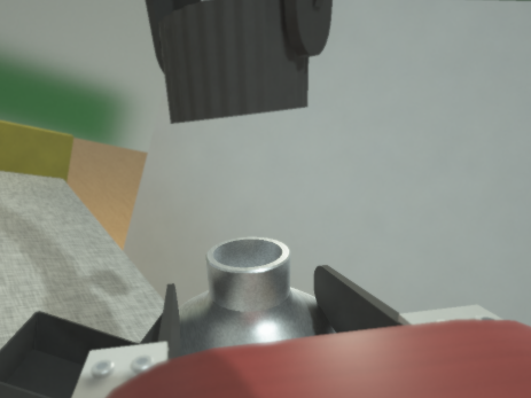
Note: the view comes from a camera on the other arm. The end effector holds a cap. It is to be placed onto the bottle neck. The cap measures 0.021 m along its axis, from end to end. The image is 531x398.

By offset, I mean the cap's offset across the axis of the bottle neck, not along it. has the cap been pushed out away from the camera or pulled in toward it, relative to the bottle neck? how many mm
pulled in toward the camera, 7 mm
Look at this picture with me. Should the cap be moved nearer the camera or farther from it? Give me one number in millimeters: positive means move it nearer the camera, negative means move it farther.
-7 mm
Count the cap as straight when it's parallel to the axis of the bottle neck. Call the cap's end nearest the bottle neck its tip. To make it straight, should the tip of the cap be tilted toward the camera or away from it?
The tip should be tilted 3.1° away from the camera.
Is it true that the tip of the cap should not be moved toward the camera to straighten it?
Yes
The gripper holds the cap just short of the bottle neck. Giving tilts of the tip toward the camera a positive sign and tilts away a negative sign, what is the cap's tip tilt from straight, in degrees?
+3.1°
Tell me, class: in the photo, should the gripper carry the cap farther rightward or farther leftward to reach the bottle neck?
It should carry it farther rightward.
